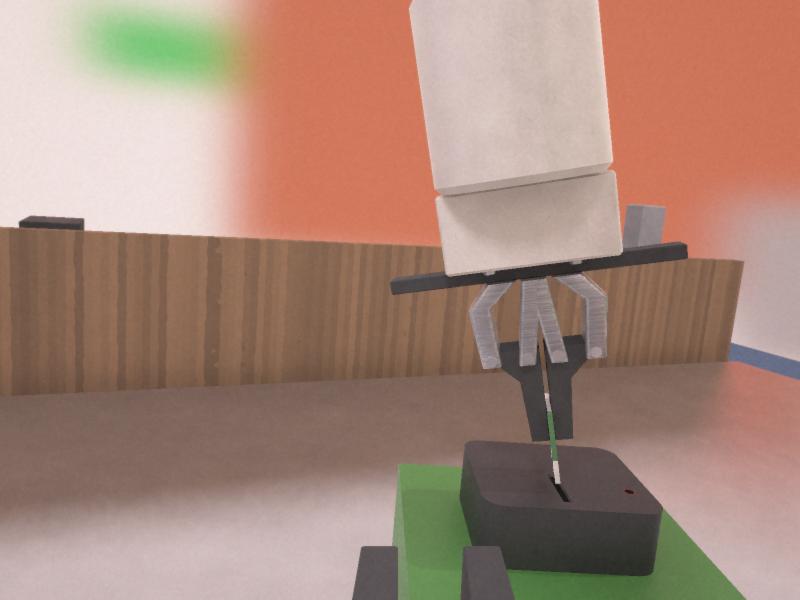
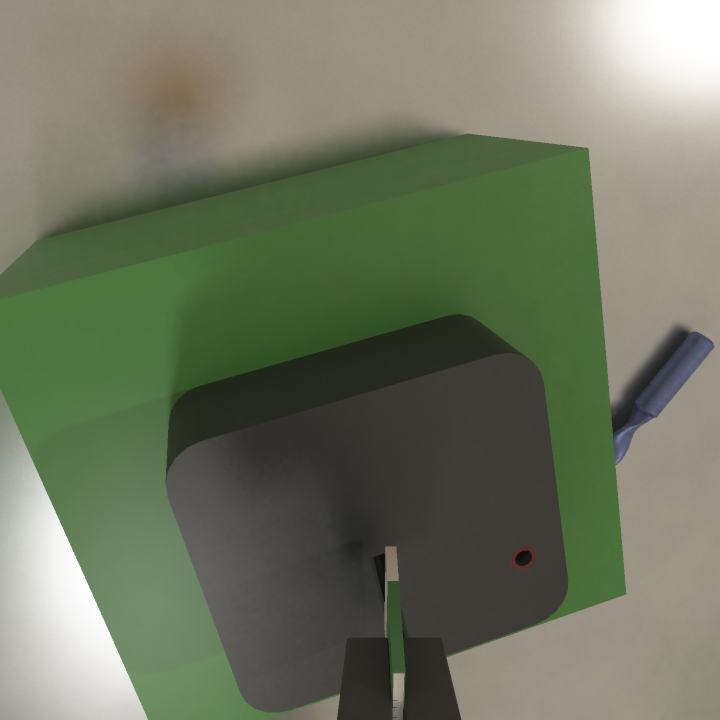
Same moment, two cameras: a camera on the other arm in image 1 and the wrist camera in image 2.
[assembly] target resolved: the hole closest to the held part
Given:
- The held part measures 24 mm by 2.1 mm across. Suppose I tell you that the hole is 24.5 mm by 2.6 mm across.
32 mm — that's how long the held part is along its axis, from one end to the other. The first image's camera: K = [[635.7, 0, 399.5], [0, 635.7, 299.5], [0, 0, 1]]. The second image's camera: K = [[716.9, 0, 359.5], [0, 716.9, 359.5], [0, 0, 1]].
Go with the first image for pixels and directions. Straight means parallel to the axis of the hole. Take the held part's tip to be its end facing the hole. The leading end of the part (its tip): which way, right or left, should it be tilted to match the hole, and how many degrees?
Left, 12°

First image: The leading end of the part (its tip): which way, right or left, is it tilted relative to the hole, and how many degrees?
Right, 12°

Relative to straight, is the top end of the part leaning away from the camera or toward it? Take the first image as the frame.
It leans 4 degrees toward the camera.

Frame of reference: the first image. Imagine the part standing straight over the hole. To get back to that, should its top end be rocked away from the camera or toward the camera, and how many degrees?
Away from the camera, 4 degrees.

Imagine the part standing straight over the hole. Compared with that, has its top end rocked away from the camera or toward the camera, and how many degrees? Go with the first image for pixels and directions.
Toward the camera, 4 degrees.

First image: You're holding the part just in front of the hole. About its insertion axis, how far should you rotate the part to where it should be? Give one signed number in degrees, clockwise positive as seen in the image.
-12°

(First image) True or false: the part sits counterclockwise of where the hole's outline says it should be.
False.

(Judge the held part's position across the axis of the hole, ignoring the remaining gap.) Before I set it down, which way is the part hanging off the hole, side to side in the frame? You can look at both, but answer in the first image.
Left

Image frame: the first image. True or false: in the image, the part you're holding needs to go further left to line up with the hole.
False

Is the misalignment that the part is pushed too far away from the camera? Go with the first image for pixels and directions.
Yes
